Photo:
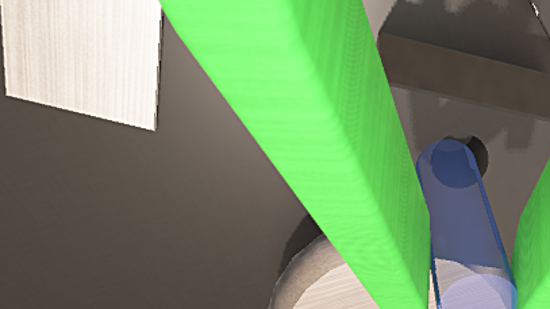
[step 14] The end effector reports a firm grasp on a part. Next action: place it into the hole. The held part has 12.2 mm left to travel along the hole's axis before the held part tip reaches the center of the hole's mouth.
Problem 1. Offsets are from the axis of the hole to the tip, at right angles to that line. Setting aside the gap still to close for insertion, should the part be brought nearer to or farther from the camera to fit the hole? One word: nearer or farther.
farther
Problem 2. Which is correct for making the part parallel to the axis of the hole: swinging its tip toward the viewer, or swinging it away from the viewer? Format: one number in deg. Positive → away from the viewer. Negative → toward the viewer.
2
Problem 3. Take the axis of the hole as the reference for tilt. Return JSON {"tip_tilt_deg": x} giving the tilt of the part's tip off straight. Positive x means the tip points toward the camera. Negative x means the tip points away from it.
{"tip_tilt_deg": 2}
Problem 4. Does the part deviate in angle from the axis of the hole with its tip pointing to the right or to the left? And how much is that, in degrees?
Right, 1 degree
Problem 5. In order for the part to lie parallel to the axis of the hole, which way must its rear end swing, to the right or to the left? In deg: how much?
Right, 1 degree
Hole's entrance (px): (459, 161)
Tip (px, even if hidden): (445, 166)
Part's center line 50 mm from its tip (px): (469, 266)
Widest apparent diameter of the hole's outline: 59 px
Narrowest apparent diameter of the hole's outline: 54 px
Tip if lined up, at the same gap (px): (465, 178)
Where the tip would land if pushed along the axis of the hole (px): (441, 150)
